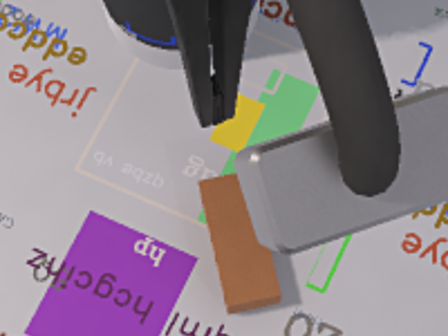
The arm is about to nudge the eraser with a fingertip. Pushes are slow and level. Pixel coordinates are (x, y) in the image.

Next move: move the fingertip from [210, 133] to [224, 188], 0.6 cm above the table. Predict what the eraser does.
It slides along with almost no turn.
